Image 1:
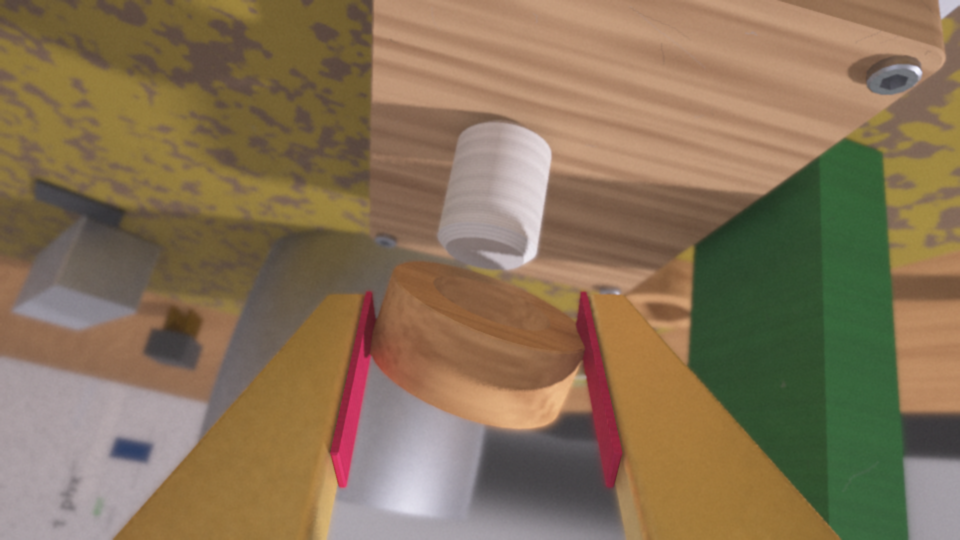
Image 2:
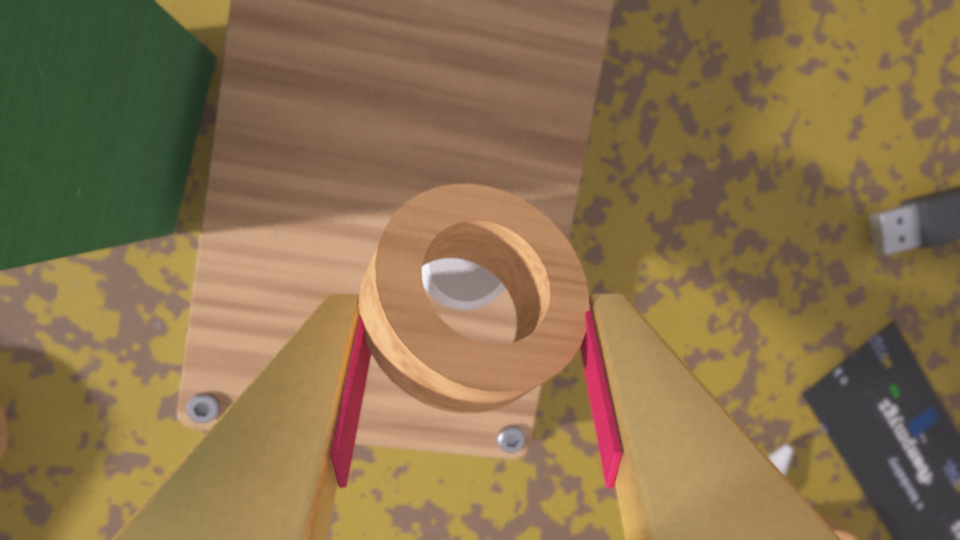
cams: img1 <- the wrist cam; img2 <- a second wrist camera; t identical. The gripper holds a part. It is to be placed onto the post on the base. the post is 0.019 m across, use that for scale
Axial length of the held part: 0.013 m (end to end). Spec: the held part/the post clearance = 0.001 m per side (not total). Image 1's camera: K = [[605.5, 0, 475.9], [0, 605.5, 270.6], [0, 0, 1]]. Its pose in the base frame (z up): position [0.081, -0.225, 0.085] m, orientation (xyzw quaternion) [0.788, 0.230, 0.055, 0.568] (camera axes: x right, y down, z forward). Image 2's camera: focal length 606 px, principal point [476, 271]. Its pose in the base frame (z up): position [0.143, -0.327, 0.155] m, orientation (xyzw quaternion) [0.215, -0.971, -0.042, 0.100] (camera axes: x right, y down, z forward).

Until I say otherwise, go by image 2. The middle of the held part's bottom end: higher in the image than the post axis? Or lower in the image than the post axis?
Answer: Lower
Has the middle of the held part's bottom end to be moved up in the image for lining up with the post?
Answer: Yes
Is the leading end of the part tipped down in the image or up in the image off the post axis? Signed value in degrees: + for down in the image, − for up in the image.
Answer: +32
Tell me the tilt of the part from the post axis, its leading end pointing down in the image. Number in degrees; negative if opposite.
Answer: +32
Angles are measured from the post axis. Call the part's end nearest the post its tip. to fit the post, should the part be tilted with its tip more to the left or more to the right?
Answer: right
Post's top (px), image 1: [484, 254]
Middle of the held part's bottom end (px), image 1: [492, 301]
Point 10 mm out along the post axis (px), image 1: [475, 304]
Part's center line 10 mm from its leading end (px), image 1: [472, 353]
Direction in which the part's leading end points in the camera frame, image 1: [0.34, -0.91, -0.23]
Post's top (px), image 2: [468, 262]
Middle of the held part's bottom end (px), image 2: [460, 312]
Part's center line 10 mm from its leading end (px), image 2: [480, 288]
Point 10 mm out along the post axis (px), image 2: [477, 269]
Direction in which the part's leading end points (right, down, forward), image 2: [-0.34, 0.43, 0.83]
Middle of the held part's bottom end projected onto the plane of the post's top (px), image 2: [451, 301]
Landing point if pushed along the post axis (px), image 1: [502, 241]
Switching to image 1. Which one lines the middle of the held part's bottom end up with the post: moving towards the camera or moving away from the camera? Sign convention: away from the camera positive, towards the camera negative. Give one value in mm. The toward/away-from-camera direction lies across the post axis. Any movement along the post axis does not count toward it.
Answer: +7.5
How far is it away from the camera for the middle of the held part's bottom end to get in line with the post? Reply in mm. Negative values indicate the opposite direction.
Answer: +7.5
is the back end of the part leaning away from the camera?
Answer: yes
